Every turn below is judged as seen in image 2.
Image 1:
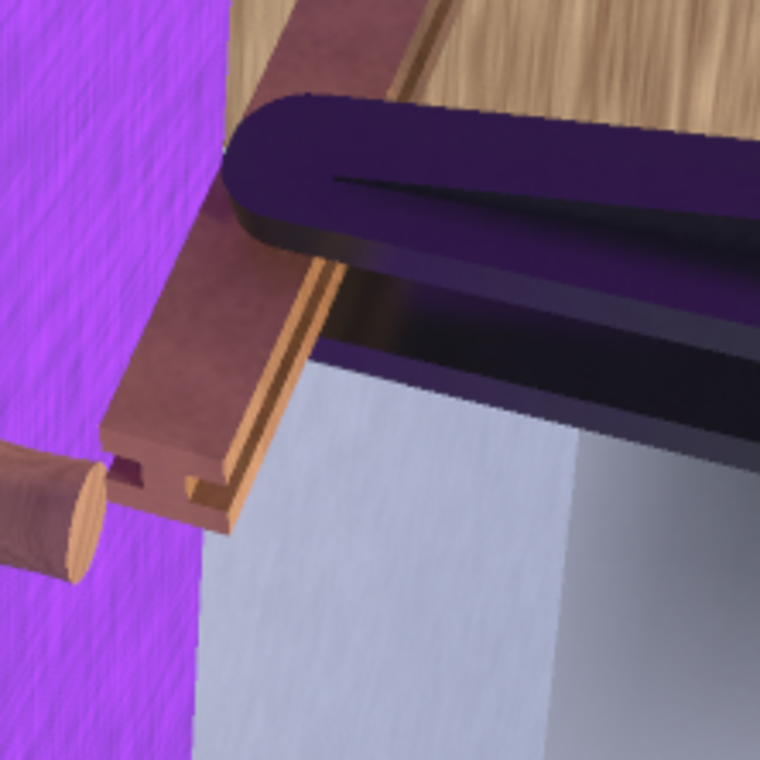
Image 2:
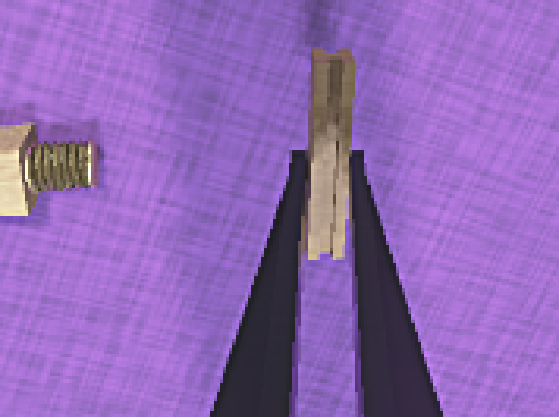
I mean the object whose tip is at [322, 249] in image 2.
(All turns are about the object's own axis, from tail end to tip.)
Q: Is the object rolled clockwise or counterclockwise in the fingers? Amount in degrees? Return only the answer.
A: 8.4 deg counterclockwise

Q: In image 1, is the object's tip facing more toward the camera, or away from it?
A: Toward

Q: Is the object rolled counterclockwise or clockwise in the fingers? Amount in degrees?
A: 8.4 deg counterclockwise
